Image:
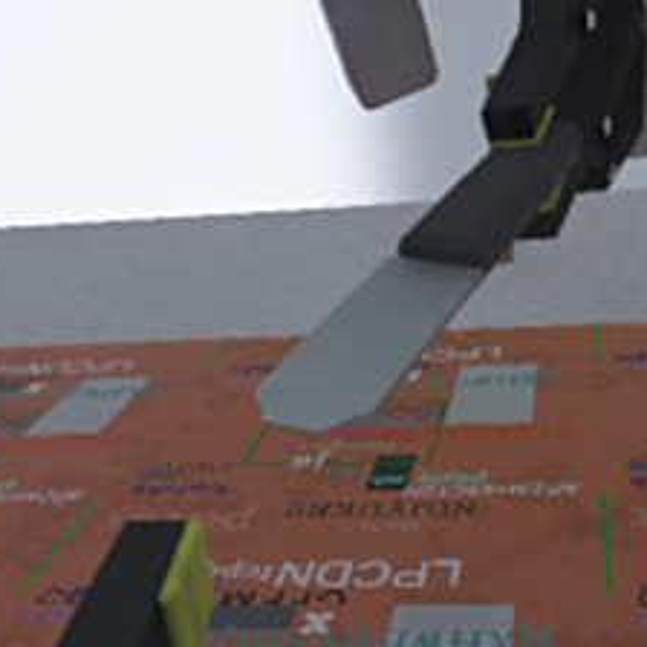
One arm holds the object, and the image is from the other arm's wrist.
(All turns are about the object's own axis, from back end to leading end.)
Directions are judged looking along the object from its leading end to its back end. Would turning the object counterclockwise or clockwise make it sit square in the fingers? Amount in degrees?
12 deg counterclockwise

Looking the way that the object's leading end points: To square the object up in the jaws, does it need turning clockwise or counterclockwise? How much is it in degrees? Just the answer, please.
12 deg clockwise

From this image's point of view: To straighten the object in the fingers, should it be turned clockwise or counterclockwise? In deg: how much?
12 deg counterclockwise

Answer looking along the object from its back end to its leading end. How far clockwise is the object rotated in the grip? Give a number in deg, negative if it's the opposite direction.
-12
